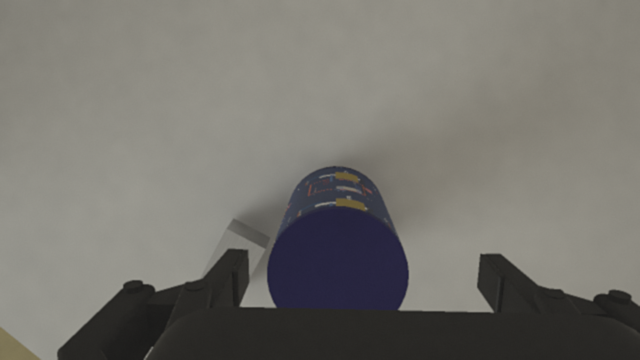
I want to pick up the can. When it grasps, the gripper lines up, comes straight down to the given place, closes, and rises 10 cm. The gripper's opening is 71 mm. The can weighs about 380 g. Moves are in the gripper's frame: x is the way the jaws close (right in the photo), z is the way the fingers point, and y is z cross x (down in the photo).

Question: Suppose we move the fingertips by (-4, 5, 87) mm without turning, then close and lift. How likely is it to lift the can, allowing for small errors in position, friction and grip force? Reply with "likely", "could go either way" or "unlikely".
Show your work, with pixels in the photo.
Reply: Open fingertips: (273, 204) and (413, 206)
Their height above the table: 106 mm
Way in: clear.
The fingers overlap it by 4 mm from their tips.
They meet a corner or a slope.
That's too steep for friction to hold.
Answer: unlikely

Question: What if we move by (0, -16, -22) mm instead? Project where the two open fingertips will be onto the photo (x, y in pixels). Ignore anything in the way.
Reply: (231, 244) and (512, 250)

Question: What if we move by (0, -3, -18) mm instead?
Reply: (236, 281) and (500, 286)

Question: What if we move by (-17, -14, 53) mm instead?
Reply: (231, 182) and (399, 184)

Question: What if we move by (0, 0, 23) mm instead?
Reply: (260, 239) and (457, 243)
